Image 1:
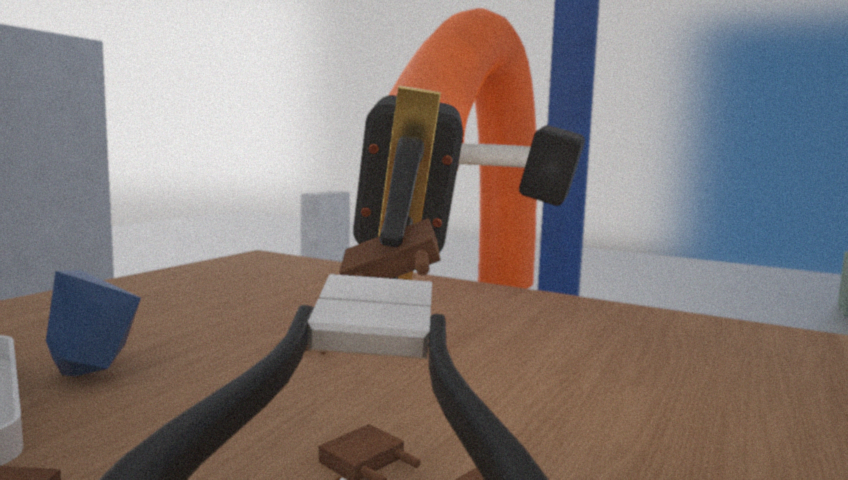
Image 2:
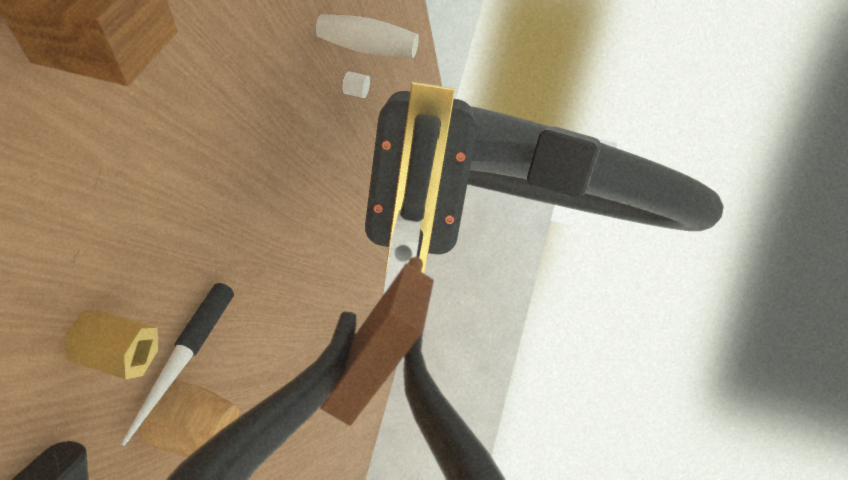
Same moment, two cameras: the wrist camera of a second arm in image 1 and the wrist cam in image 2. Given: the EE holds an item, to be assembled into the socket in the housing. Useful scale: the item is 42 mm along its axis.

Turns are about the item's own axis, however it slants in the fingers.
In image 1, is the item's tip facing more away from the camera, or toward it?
toward

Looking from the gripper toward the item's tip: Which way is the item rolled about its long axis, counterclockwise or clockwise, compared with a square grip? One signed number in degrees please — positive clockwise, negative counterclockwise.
28.8
